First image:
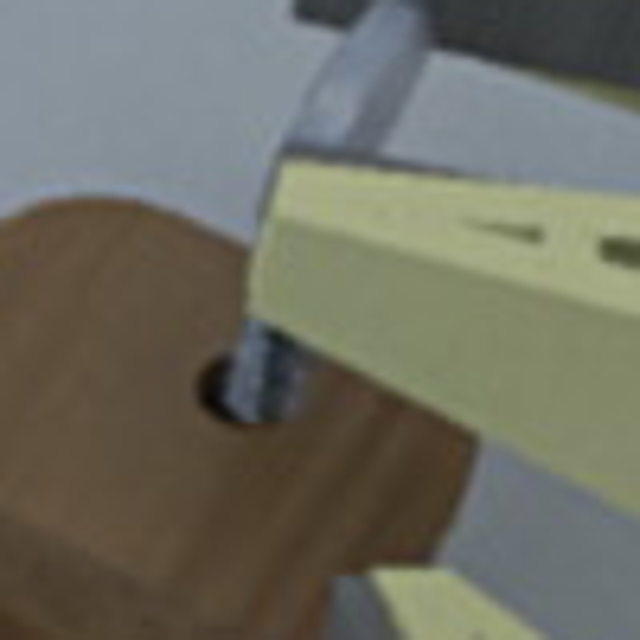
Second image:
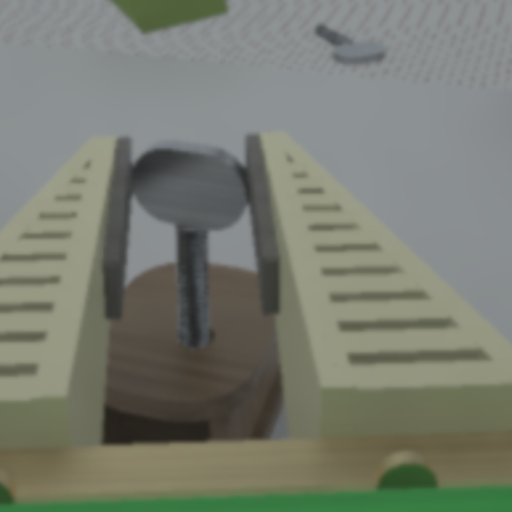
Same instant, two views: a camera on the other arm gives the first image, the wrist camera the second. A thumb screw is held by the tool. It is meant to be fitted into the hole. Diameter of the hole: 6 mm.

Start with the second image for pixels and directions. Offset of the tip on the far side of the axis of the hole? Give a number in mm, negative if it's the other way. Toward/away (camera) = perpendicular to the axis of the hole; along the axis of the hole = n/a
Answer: -1.4

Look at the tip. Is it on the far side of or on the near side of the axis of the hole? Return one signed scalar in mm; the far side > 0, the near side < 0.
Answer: -1.4

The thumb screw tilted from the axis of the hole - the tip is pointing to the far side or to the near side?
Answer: Far side

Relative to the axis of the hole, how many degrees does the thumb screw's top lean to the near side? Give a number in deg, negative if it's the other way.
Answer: 3
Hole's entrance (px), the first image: (240, 391)
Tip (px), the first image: (261, 396)
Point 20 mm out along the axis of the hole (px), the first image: (283, 193)
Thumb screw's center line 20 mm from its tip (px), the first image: (324, 198)
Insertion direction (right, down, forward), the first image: [-0.05, 0.65, 0.76]
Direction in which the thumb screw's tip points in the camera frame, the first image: [-0.11, 0.65, 0.75]
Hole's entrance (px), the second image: (196, 335)
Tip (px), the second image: (194, 339)
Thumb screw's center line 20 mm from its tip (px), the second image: (191, 230)
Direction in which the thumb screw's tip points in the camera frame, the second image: [0.01, 0.94, 0.34]
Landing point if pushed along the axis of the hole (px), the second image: (194, 341)
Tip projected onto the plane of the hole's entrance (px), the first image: (260, 399)
